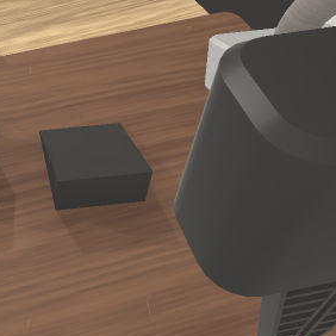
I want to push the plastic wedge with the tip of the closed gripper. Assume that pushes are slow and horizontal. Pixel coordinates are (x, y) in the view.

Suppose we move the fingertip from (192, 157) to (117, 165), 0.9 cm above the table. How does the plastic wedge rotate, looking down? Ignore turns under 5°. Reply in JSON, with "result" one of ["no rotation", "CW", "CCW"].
{"result": "no rotation"}
